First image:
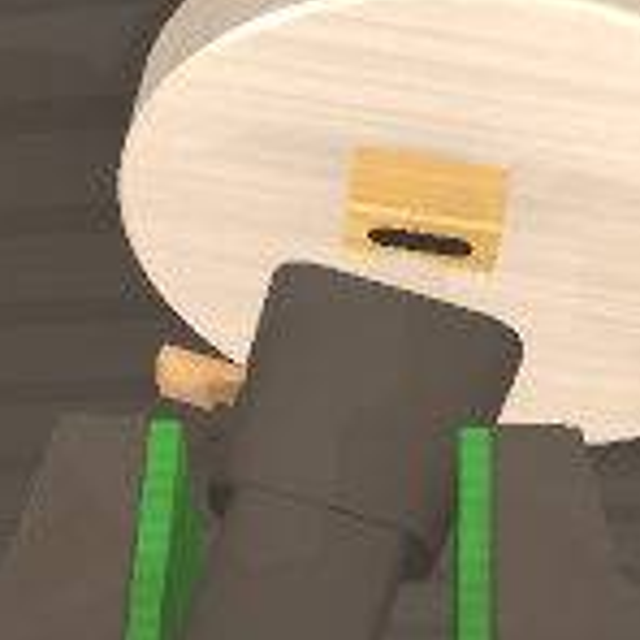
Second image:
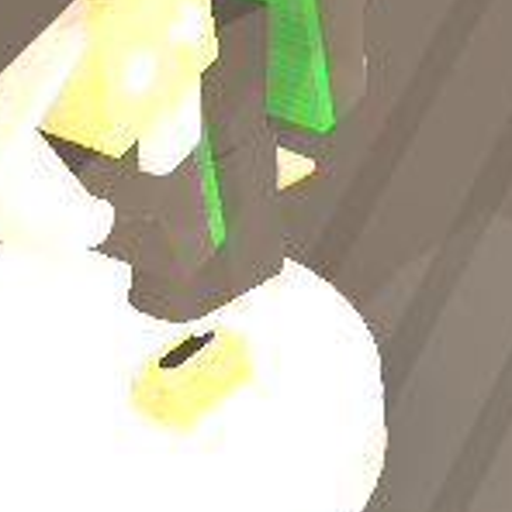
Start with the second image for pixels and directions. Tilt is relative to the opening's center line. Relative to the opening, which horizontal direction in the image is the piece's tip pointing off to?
Left
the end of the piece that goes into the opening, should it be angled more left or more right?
right
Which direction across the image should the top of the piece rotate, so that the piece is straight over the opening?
Left
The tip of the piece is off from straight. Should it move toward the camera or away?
away
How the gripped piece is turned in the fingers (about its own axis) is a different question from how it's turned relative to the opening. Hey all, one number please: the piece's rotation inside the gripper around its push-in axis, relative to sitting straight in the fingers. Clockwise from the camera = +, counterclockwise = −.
5.2°
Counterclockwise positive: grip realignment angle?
+5.2°
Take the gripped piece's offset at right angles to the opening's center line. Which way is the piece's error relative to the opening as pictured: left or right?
Right
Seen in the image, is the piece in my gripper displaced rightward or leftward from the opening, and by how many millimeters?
Rightward, 2.2 mm
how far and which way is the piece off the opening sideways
2.2 mm right
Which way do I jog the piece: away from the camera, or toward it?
away
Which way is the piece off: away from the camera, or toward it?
toward
